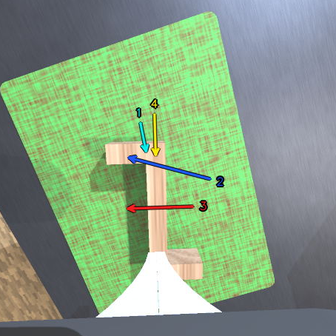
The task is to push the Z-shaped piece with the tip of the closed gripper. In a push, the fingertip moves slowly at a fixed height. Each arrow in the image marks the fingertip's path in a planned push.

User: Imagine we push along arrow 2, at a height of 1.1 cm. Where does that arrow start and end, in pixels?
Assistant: From [209, 178] to [129, 157]

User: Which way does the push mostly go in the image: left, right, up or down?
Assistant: left

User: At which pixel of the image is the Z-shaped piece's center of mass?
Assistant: [157, 211]

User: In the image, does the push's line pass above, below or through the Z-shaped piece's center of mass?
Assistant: Above it

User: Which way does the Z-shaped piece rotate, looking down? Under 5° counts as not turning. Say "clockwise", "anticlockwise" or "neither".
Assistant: anticlockwise
